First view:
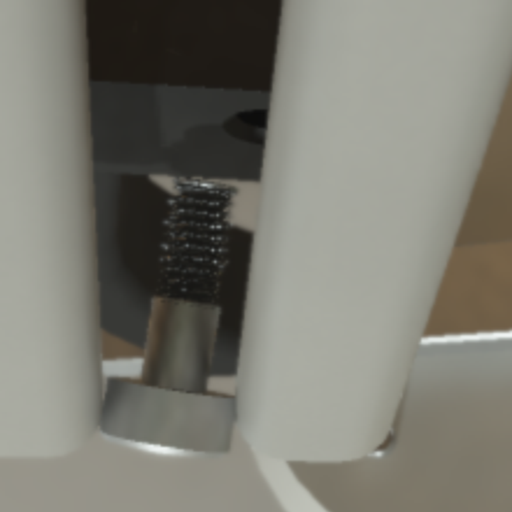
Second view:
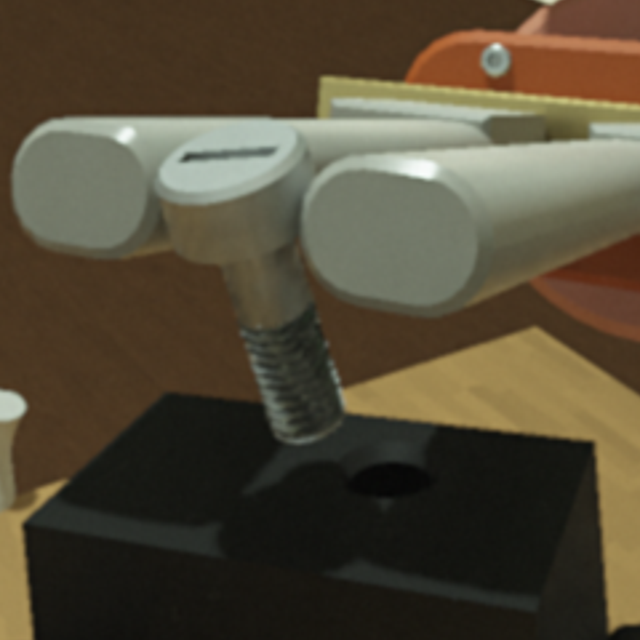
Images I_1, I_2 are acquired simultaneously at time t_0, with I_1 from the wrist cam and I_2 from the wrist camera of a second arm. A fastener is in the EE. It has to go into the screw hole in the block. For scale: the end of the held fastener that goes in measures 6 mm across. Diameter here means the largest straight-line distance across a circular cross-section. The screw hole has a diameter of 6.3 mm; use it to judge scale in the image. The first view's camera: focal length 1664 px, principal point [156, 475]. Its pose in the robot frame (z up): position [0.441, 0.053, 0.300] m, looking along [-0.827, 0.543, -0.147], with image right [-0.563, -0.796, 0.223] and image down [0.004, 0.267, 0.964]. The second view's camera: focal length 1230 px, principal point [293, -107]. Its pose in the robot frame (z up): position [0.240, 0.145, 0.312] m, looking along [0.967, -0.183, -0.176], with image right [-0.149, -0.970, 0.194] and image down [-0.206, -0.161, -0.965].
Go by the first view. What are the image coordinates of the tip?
[206, 183]

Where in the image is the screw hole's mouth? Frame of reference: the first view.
[272, 128]

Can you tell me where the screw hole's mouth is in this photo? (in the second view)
[389, 468]

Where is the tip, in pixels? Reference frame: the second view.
[309, 419]

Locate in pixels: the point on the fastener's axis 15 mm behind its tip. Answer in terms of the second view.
[257, 248]

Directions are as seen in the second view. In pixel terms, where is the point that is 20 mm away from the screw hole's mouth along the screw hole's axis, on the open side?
[367, 211]

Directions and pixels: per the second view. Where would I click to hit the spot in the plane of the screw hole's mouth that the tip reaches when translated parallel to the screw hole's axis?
[314, 475]

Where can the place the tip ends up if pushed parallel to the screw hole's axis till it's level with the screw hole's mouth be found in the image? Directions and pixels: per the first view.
[210, 134]

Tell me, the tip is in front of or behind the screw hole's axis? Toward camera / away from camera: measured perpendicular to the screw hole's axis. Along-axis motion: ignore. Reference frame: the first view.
Behind

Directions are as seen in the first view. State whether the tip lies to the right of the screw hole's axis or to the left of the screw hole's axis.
Left

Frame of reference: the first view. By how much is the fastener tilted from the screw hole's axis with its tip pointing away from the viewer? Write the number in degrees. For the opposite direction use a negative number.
-15

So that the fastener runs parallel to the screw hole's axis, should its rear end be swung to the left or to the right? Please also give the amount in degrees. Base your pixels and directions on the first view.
5° right

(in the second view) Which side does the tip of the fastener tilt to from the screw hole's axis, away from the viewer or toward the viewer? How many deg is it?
11° away

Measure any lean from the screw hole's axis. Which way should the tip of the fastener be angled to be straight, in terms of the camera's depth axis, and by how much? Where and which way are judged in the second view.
Toward the camera, 11°

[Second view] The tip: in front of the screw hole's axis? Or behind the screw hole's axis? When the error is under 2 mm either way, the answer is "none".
none
